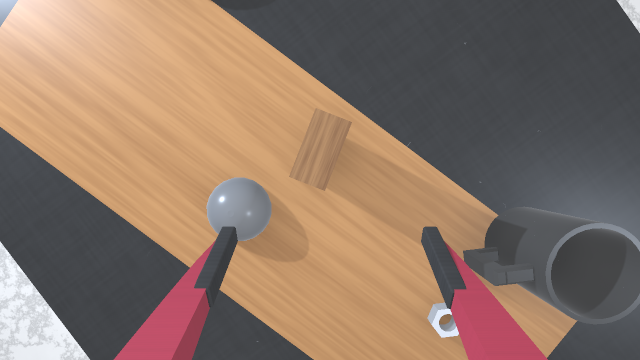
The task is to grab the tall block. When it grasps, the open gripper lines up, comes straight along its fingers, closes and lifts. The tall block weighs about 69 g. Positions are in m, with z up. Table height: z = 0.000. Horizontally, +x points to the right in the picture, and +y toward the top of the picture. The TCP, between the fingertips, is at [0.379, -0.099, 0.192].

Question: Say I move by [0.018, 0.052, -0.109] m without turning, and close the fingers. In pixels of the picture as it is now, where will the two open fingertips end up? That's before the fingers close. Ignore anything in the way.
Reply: [305, 125] and [404, 124]

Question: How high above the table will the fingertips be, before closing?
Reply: 0.082 m

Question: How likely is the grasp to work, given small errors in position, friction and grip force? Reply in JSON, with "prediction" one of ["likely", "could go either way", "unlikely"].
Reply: {"prediction": "could go either way"}
